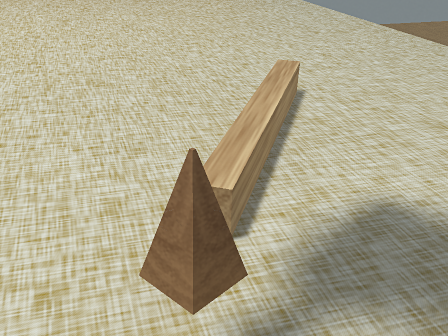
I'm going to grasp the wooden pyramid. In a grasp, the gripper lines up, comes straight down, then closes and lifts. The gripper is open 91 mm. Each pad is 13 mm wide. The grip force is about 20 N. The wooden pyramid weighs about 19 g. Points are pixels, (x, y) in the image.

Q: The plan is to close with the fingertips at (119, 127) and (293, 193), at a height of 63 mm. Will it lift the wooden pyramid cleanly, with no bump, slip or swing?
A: Yes
